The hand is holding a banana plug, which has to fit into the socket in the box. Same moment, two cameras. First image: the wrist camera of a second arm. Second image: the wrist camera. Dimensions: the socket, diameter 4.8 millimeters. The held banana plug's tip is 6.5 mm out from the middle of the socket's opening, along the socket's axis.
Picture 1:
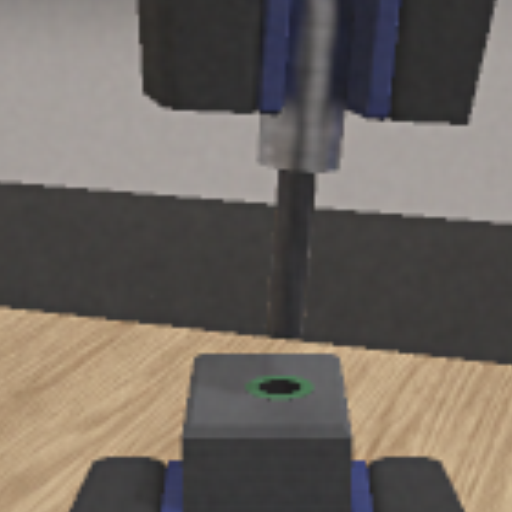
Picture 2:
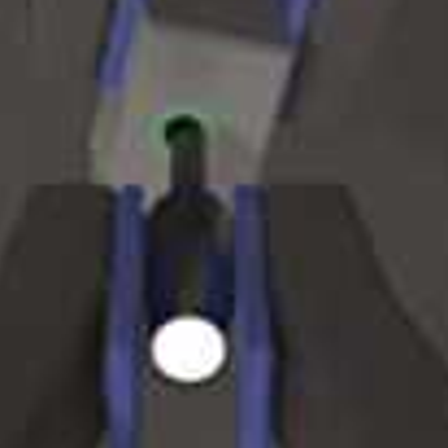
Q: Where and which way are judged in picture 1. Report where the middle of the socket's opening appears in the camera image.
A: [279, 387]

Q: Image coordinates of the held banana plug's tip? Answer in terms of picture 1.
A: [283, 335]

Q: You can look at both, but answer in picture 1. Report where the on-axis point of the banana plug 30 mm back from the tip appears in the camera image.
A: [308, 43]

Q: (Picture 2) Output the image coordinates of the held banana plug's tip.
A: [188, 143]

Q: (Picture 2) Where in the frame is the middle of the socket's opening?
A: [183, 134]

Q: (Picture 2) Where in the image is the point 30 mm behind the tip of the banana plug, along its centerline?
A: [188, 289]

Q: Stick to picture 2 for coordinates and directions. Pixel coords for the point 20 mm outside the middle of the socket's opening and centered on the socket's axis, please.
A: [199, 216]

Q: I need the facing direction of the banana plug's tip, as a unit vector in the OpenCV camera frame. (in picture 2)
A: [0.01, -0.43, 0.90]

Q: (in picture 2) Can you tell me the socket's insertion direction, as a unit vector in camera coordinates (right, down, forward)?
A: [-0.07, -0.40, 0.91]

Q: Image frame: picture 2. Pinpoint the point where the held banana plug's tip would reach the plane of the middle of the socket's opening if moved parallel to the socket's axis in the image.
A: [183, 118]

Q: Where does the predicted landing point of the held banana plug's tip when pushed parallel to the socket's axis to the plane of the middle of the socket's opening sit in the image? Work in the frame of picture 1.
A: [283, 393]

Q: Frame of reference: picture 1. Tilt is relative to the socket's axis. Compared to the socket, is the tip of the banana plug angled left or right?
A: Left.

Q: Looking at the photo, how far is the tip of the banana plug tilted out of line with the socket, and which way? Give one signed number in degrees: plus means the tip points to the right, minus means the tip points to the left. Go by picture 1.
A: -4°

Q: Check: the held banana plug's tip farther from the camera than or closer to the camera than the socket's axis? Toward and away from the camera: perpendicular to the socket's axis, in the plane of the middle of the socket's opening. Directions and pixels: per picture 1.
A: Closer

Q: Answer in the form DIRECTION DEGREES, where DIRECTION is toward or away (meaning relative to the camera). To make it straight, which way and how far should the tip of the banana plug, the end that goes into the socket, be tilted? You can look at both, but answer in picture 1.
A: away 3

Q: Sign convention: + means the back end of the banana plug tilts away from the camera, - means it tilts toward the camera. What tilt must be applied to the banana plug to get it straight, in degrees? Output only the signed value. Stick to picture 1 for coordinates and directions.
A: -3
